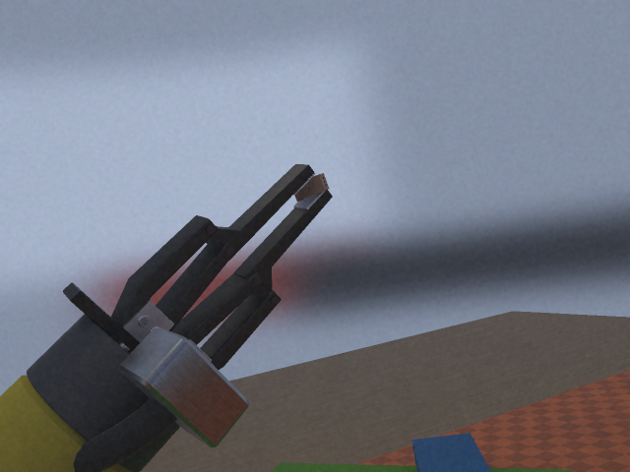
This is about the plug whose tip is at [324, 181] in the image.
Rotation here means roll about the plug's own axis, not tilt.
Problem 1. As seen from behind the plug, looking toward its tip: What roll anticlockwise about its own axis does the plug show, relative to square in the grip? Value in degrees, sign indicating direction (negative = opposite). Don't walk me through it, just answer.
29
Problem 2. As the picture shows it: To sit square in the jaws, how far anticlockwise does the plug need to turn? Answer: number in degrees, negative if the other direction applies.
29
